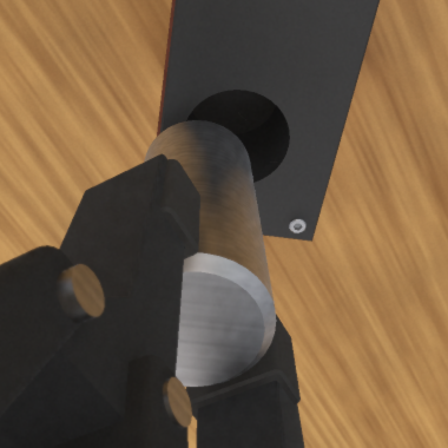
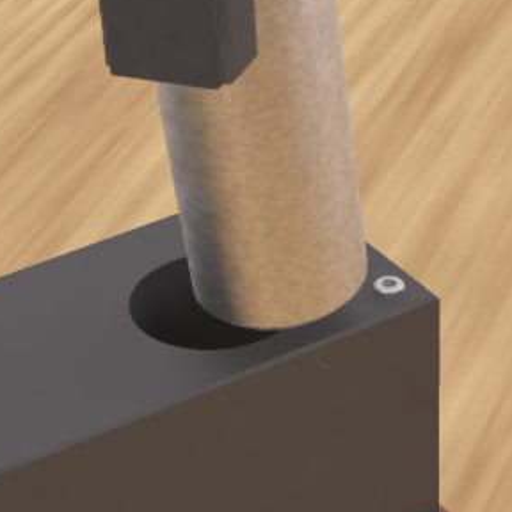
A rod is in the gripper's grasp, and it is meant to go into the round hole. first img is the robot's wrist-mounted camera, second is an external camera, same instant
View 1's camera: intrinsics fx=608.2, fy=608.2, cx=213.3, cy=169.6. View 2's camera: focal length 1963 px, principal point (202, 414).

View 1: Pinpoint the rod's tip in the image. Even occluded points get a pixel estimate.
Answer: (197, 167)

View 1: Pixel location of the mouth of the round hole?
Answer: (236, 139)

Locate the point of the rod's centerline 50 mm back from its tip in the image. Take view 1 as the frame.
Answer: (194, 286)

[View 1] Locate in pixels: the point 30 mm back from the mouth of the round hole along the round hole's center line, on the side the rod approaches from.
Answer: (240, 204)

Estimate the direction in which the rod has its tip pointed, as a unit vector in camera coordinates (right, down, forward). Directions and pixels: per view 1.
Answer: [-0.01, -0.41, 0.91]

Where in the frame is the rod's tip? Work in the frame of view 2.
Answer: (281, 284)

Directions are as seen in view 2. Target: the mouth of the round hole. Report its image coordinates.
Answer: (215, 299)

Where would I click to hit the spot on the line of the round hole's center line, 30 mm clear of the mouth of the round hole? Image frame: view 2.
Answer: (202, 125)

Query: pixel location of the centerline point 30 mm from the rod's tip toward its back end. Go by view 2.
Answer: (254, 111)

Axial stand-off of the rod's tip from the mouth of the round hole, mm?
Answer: 4.9 mm

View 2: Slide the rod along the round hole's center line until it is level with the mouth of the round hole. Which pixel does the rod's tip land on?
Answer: (282, 311)

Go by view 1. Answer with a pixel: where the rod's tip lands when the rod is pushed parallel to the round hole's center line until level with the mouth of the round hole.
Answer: (197, 158)

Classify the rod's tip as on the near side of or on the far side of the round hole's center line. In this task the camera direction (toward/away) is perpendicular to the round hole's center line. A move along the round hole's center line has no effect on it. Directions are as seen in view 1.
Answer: Far side

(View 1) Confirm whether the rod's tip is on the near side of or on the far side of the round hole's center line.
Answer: Far side

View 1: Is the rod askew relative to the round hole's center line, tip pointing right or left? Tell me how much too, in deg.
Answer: Left, 1°

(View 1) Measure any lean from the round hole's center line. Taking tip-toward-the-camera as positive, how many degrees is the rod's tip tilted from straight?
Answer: -5 degrees

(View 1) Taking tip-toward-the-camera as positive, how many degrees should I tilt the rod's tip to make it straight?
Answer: 5 degrees

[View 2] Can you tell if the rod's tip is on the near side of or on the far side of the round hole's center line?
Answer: Near side

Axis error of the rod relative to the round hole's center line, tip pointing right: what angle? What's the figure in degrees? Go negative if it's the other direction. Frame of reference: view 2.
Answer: 5

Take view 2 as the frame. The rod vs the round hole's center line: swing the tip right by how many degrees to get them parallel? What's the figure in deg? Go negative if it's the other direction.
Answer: -5
